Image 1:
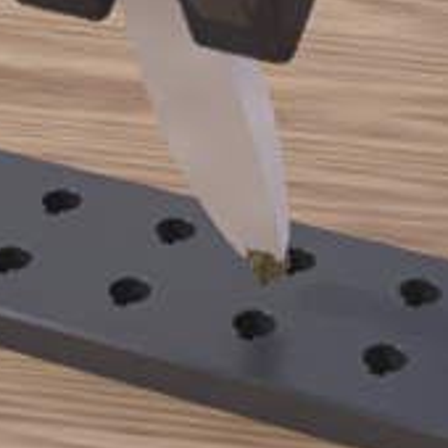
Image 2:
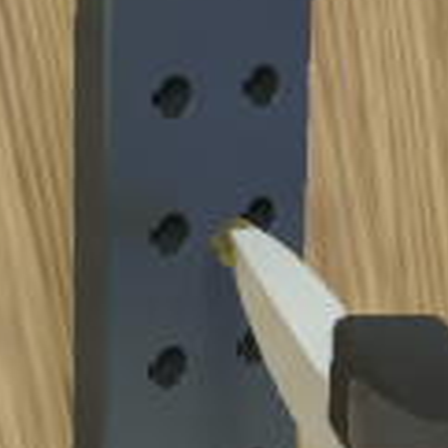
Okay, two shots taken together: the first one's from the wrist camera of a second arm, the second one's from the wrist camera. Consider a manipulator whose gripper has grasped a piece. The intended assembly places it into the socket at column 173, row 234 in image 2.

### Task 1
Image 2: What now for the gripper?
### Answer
Tilt the piece's rear end 13° up in the image and 31° away from the camera, pivoting on its tip. Turn it 7° clockwise, as seen from its rear end. Shift the piece 2.1 mm down in the image and 4.8 mm toward the camera. Then push it straight in.
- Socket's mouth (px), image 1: (254, 322)
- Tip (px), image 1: (270, 263)
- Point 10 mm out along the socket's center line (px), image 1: (257, 257)
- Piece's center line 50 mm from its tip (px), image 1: (194, 57)
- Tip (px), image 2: (236, 237)
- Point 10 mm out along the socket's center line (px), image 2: (230, 253)
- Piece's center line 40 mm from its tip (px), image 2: (319, 364)
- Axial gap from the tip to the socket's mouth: 5.6 mm
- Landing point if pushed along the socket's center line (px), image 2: (205, 227)
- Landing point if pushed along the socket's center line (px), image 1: (268, 299)
